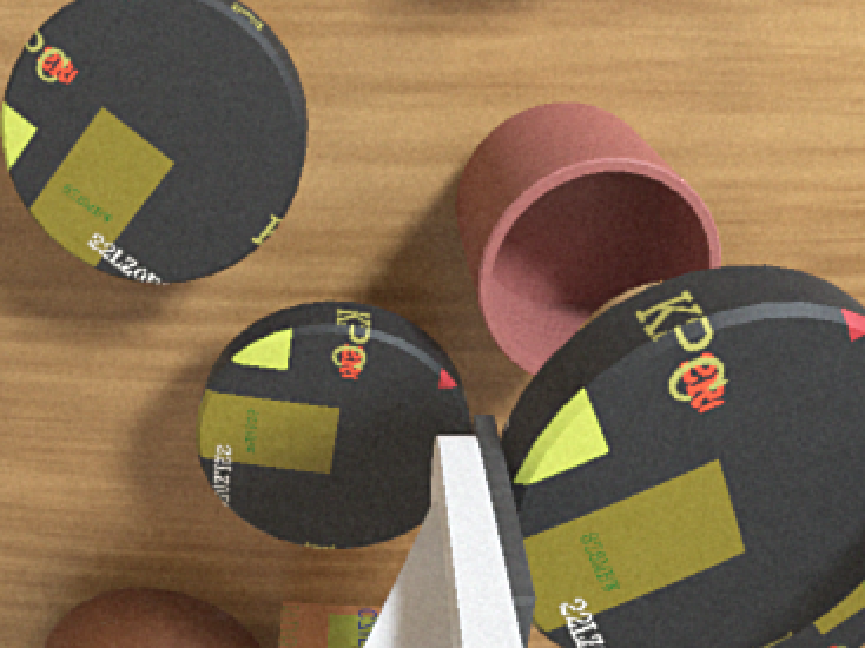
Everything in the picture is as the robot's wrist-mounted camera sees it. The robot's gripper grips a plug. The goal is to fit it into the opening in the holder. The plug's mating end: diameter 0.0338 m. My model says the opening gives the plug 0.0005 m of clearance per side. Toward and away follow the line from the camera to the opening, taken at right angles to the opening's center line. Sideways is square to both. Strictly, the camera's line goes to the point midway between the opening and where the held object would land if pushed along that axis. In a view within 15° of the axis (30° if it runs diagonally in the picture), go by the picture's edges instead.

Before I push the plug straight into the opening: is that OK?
Yes. It's lined up and straight, so push it straight in.
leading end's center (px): (658, 378)
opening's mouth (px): (603, 280)
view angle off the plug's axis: 36°
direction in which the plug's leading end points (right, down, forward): [-0.02, -0.31, 0.95]
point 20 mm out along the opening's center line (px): (639, 342)
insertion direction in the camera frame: [-0.01, -0.31, 0.95]
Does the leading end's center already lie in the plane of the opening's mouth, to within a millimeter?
no
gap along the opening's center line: 29.3 mm
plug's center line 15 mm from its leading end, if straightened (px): (695, 446)
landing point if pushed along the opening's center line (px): (603, 280)
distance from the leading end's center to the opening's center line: 0.1 mm
